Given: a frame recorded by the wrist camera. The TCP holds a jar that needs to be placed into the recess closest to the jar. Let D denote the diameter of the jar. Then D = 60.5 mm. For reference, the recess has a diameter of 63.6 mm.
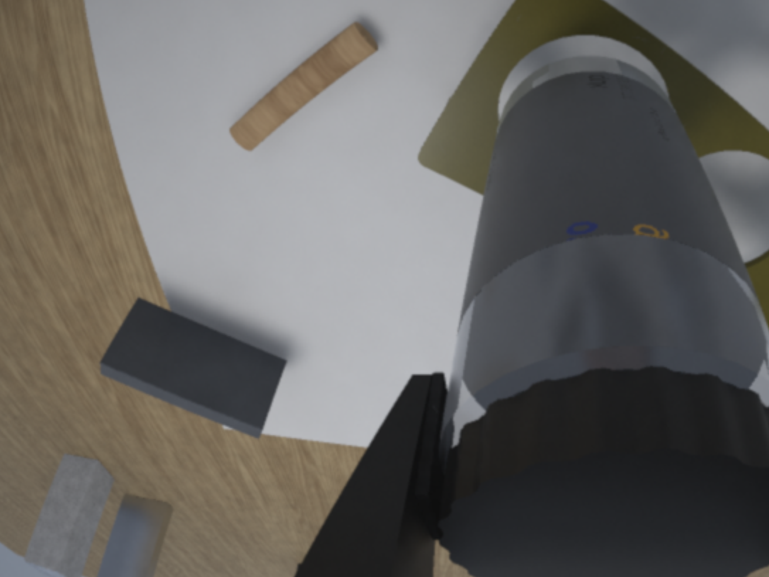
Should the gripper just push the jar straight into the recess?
Yes. It's lined up and straight, so slide it straight in.
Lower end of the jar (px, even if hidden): (588, 137)
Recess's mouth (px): (585, 116)
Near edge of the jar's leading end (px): (575, 60)
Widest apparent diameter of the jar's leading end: 167 px
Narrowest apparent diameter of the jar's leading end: 146 px
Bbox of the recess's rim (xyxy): [498, 35, 671, 187]
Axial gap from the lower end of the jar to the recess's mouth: 19.1 mm
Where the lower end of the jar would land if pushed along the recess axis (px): (585, 116)
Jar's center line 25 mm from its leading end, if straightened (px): (594, 171)
